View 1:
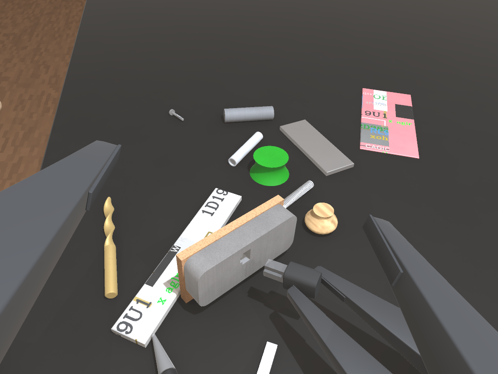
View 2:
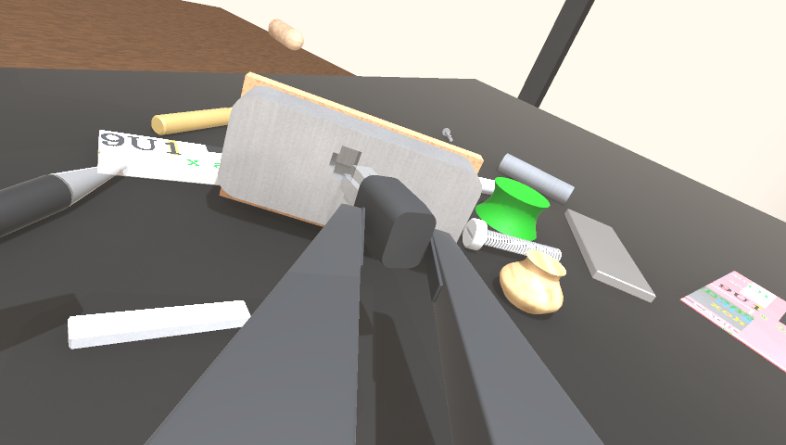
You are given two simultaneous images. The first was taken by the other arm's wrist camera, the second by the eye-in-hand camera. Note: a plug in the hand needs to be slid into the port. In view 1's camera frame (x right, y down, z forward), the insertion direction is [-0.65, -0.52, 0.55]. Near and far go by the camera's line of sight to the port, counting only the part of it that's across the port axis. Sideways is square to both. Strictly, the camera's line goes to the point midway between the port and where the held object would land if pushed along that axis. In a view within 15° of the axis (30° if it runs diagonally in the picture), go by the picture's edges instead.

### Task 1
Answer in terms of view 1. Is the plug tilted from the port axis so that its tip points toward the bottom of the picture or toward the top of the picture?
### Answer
down
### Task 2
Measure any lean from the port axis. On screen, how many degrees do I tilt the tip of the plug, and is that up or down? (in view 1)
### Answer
23°, up
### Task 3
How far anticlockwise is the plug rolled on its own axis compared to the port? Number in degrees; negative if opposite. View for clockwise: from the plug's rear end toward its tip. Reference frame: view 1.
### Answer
2
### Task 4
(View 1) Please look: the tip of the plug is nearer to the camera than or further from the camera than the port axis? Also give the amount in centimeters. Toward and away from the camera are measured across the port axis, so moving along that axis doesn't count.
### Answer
further, 0.04 cm
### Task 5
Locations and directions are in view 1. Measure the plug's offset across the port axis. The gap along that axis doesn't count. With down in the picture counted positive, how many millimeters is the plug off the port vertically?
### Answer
-4.1 mm
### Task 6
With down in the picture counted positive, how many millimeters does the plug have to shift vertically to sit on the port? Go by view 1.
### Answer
4.1 mm
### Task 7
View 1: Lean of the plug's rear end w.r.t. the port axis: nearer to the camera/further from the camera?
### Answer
further
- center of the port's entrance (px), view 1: [246, 256]
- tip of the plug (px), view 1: [266, 267]
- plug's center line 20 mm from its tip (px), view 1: [293, 277]
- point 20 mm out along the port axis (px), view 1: [265, 274]
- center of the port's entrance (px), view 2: [346, 164]
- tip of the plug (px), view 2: [356, 182]
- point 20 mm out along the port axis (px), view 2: [343, 187]
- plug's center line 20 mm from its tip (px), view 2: [382, 210]
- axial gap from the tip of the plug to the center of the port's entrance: 1.68 cm
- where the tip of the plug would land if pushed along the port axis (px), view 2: [358, 163]
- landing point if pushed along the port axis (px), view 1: [250, 252]
